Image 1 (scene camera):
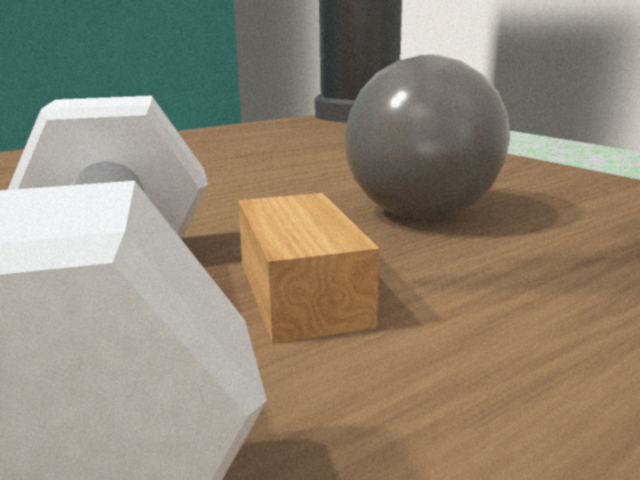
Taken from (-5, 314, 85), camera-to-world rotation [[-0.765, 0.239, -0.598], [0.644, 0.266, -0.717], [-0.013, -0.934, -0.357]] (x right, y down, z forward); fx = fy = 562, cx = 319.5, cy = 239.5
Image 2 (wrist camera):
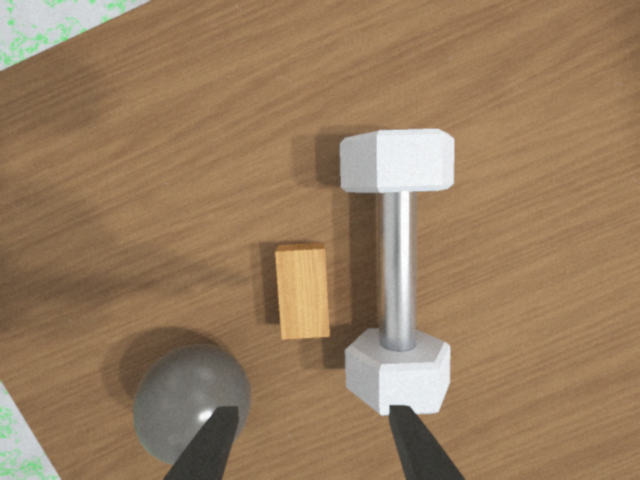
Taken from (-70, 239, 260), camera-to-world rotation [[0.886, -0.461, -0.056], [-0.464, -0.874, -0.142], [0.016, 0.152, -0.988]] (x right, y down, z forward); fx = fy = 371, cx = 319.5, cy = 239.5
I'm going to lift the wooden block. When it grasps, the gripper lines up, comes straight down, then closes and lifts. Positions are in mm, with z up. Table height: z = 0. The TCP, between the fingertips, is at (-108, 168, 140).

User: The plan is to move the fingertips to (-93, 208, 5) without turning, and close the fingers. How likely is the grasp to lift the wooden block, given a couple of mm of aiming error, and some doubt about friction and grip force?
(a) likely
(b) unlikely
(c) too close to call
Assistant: c

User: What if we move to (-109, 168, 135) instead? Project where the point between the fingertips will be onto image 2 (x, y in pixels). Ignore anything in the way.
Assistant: (310, 405)

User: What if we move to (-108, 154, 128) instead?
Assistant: (330, 421)

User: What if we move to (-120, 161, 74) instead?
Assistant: (298, 357)
